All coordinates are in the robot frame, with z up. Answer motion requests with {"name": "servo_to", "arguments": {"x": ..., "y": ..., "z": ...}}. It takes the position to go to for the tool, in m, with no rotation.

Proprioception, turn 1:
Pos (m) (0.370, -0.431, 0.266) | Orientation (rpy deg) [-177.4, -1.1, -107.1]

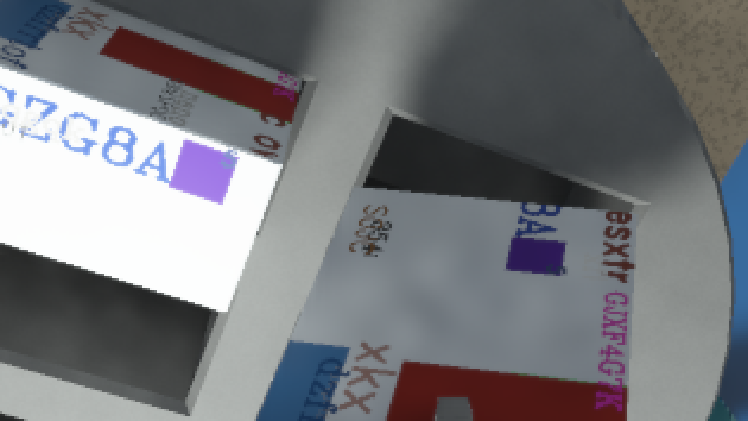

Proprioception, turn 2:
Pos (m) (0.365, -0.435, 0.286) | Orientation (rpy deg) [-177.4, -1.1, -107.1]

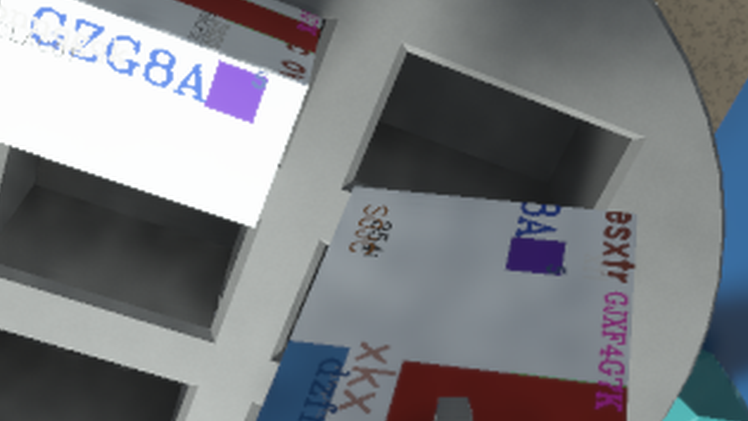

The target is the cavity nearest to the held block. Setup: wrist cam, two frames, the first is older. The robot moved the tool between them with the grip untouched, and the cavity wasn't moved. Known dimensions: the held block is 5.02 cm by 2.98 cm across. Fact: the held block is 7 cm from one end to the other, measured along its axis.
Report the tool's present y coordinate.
-0.435 m
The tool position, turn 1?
(0.370, -0.431, 0.266)
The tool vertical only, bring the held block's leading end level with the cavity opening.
{"name": "servo_to", "arguments": {"x": 0.365, "y": -0.435, "z": 0.252}}
